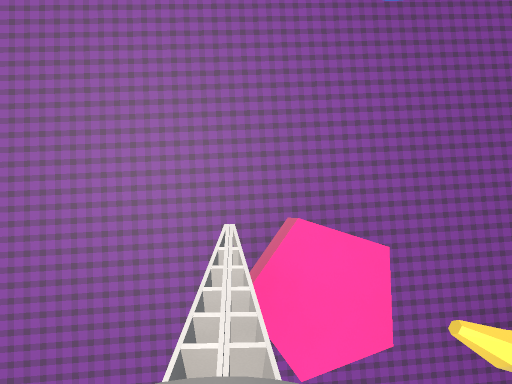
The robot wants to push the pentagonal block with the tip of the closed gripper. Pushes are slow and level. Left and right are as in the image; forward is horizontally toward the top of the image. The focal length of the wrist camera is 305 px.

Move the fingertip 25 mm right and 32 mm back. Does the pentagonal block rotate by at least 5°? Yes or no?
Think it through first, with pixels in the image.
The push goes from [229, 230] to [277, 291].
In the image, it goes mostly down.
The center of mass is at [317, 289].
The push's line passes left of the center of mass.
Pushing down, left of the center of mass, turns it counterclockwise.
Answer: Yes

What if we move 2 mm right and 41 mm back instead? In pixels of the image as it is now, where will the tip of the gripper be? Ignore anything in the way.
[232, 310]

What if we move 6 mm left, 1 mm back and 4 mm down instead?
[217, 232]

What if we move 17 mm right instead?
[262, 229]
